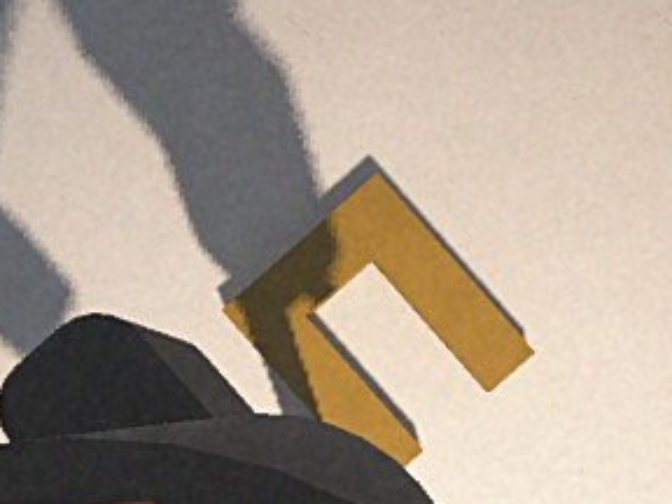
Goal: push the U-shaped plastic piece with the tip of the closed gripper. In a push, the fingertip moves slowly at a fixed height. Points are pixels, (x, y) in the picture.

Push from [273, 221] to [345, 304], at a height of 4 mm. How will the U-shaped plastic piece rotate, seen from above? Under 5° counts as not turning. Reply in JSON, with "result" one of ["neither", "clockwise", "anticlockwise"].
{"result": "neither"}
